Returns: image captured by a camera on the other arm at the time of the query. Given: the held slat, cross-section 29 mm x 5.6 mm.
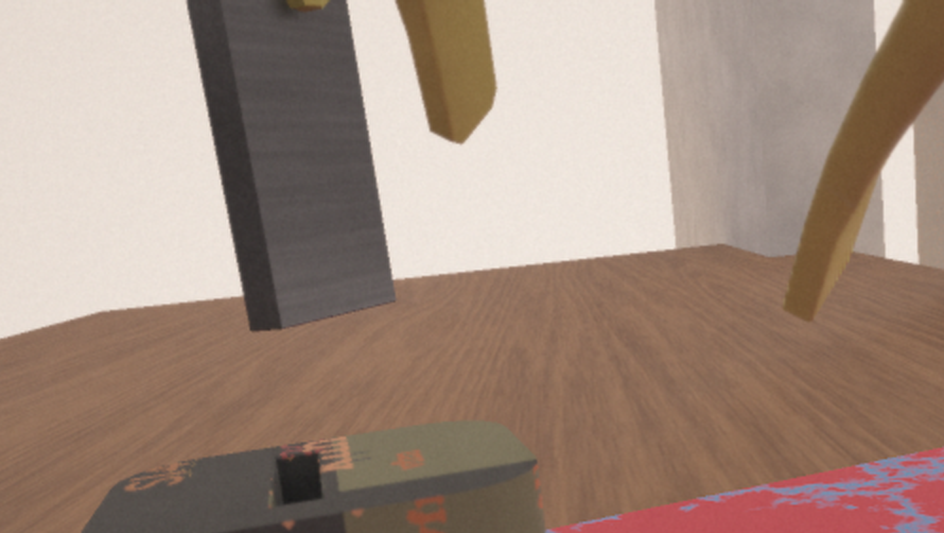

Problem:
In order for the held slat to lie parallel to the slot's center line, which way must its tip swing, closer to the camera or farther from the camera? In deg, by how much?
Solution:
Farther, 0.8 deg
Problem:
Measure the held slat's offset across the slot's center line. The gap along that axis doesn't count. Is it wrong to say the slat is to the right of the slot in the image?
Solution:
No
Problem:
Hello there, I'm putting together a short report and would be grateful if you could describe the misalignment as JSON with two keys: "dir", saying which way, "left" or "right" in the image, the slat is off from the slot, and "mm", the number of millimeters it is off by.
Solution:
{"dir": "right", "mm": 8}
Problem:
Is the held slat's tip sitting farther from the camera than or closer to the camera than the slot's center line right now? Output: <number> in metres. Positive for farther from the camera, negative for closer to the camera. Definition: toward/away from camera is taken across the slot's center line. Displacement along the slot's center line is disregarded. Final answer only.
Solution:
0.022
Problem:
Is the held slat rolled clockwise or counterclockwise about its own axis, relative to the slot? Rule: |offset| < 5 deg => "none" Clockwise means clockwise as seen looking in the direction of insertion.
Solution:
Clockwise
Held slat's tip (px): (328, 315)
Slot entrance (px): (296, 475)
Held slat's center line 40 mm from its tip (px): (278, 37)
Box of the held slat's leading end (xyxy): [250, 301, 396, 332]
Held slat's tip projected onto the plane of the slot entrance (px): (348, 436)
